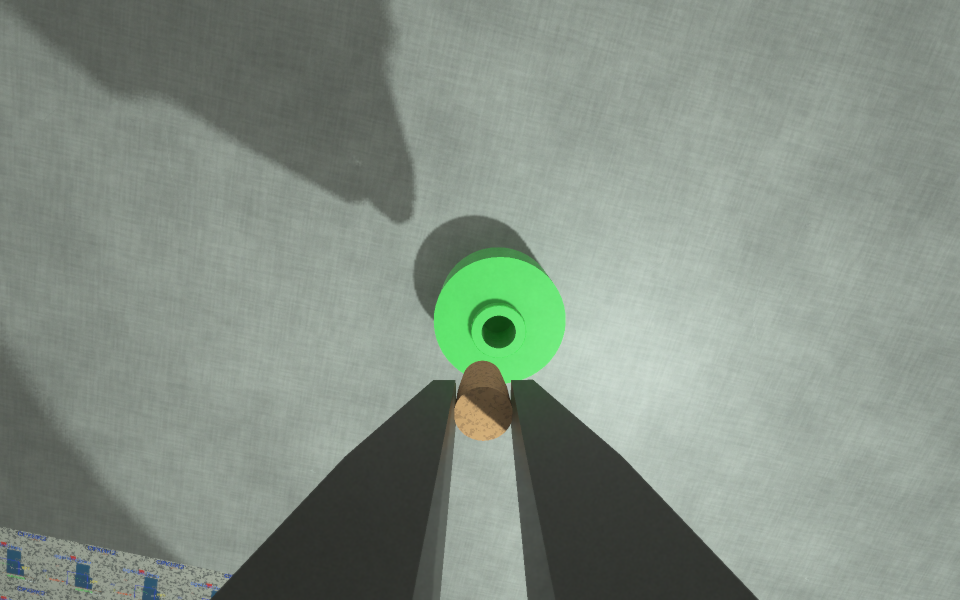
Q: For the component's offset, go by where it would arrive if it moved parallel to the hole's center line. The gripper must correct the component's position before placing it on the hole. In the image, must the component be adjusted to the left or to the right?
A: To the right
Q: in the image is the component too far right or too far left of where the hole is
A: too far left
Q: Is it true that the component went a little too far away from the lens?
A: No
